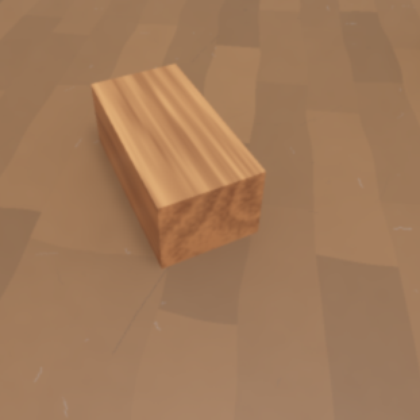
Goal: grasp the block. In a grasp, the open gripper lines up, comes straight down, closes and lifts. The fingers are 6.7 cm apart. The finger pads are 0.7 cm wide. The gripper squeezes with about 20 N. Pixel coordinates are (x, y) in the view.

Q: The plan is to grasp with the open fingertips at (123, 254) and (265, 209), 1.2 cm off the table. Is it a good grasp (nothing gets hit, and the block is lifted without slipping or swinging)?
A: Yes.
